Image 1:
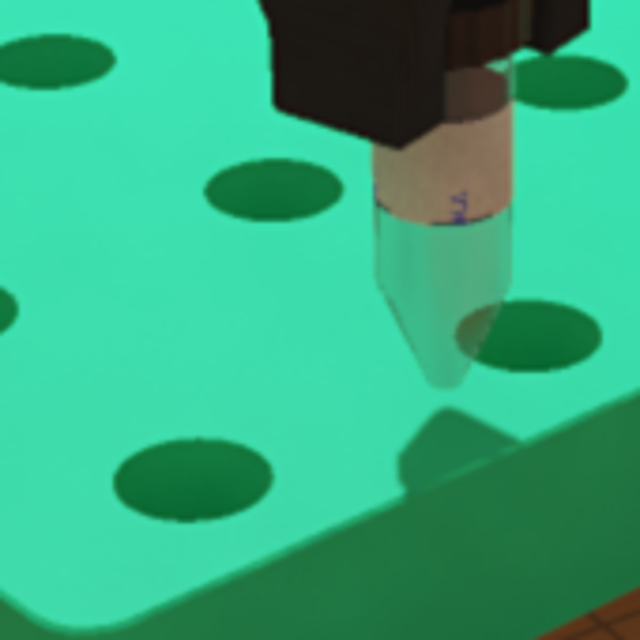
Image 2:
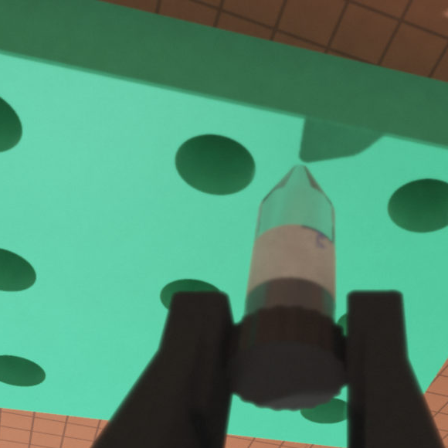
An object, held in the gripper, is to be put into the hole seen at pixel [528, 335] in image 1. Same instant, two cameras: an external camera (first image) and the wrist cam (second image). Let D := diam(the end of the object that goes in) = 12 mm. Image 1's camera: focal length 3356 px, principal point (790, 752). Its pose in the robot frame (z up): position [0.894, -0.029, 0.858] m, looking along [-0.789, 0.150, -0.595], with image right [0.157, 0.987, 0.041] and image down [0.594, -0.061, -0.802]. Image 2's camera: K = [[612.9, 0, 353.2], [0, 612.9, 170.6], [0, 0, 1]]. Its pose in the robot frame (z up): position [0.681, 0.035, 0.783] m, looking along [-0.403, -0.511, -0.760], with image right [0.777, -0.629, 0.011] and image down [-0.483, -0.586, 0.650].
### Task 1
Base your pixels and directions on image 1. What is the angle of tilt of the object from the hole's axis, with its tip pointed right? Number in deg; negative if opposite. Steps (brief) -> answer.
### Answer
Tip at (444, 381)
20 mm back along its center line: (442, 182)
If it were straight, that would be at (440, 180)
The difference has a component of 3.0 px right
At about 11.67 px/mm, that's 3.0 / 11.67 = 0.3 mm
Its tail end leans asin(0.3 / 20) = 1° that way, so its tip points left
So: -1
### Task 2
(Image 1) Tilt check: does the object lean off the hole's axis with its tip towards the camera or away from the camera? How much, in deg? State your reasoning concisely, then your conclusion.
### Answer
If it were straight, the object would be seen about 60° from end-on
It's seen about 58° from end-on
Its tail end leans 60 - 58 = 2° towards the camera, so its tip points away from the camera
So: away, 2°
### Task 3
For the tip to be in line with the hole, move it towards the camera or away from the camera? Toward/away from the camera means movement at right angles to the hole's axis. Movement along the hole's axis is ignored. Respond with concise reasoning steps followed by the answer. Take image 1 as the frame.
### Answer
Image 1: tip at (444, 381), hole at (528, 335)
Image 2: tip at (299, 171), hole at (215, 166)
Let g be the gap along the axis, d the offset away from image 1's camera, and s the offset to the right in image 1
s ≈ -7.7 mm
In image 1 it looks -4.1 mm out along the axis: 0.87 g + 0.49 d + 0.01 s = -4.1
In image 2 it looks 13.8 mm across the axis (right is positive): -0.6 d - 0.8 s = 13.8
Solving: g = 2.5 mm, d = -12.7 mm
So: away
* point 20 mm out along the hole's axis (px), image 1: (527, 140)
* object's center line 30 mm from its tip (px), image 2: (290, 315)
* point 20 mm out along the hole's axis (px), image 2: (193, 252)
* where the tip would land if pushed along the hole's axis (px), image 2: (300, 161)
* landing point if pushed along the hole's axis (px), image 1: (445, 405)
